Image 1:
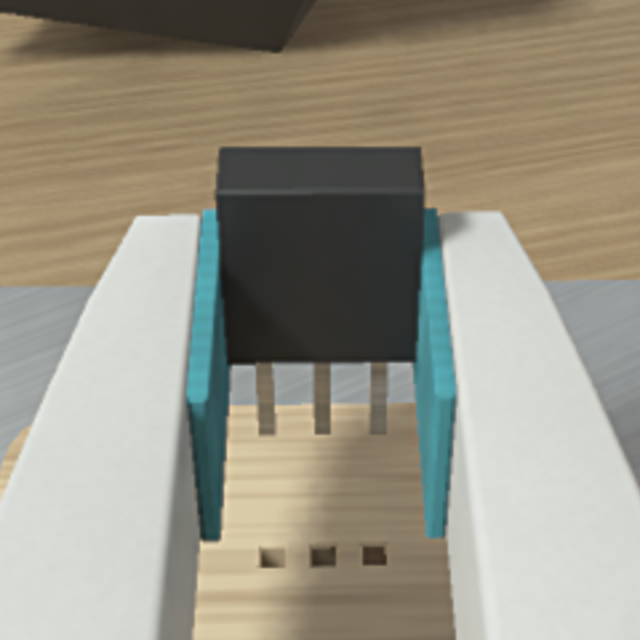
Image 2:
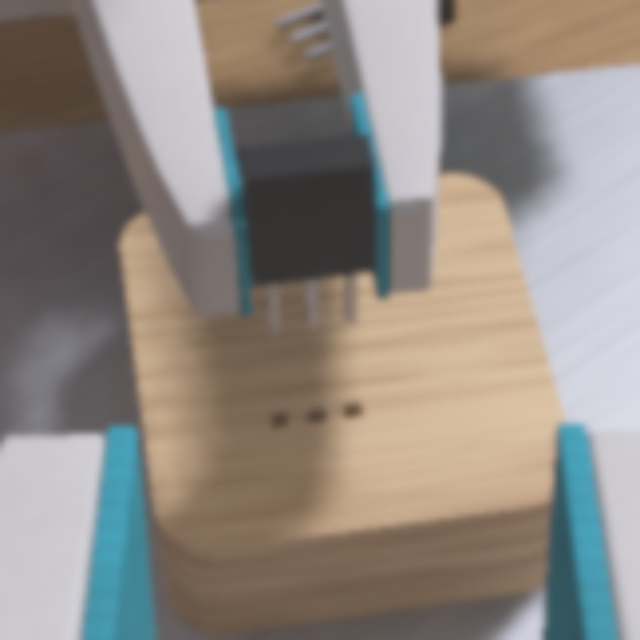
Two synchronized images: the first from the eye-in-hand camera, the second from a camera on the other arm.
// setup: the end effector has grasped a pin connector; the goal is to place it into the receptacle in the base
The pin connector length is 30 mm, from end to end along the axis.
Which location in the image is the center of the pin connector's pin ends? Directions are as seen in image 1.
(322, 428)

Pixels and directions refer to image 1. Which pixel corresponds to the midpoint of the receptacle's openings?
(323, 555)

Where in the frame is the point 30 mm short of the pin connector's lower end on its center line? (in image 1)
(320, 168)

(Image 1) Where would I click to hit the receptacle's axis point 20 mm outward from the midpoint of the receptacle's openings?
(322, 418)

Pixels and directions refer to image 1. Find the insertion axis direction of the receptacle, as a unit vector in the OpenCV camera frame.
[-0.02, 0.77, 0.64]

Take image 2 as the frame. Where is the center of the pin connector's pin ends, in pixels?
(313, 324)

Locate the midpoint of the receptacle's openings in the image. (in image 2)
(316, 414)

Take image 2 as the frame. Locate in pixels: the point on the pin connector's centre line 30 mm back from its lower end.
(306, 156)

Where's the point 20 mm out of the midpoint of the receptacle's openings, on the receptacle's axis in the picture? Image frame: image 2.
(312, 316)

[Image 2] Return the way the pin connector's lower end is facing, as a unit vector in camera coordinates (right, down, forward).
[-0.02, 0.62, 0.78]

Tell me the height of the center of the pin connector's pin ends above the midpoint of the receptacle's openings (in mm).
18.5 mm

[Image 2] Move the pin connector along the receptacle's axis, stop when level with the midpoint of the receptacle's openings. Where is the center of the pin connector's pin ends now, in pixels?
(316, 414)

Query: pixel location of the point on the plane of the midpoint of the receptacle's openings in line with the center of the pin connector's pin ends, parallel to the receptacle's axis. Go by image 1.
(323, 554)

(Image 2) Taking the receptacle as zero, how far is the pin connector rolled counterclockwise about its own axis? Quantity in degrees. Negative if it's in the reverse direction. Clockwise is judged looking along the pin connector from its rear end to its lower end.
0

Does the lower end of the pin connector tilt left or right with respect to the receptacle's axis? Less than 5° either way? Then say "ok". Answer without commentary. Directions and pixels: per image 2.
ok

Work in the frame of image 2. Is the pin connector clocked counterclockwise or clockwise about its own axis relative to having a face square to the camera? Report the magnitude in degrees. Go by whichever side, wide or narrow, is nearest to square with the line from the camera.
Counterclockwise, 7°
